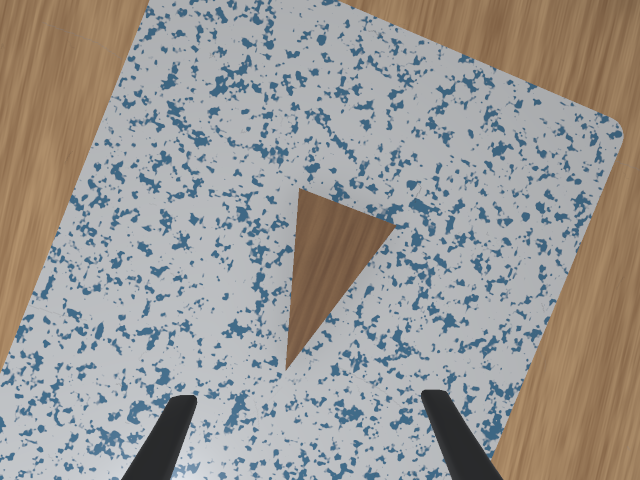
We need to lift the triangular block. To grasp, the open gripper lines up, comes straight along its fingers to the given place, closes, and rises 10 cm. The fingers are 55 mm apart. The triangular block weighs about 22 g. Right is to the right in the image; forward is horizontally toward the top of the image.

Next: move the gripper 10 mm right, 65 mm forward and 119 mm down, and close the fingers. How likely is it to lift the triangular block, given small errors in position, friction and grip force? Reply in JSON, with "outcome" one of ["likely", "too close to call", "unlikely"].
{"outcome": "unlikely"}

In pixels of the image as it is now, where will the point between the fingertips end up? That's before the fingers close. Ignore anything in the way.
(327, 184)

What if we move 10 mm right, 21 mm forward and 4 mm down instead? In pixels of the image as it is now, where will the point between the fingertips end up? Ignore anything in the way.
(350, 310)

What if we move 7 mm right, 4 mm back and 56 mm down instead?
(326, 350)
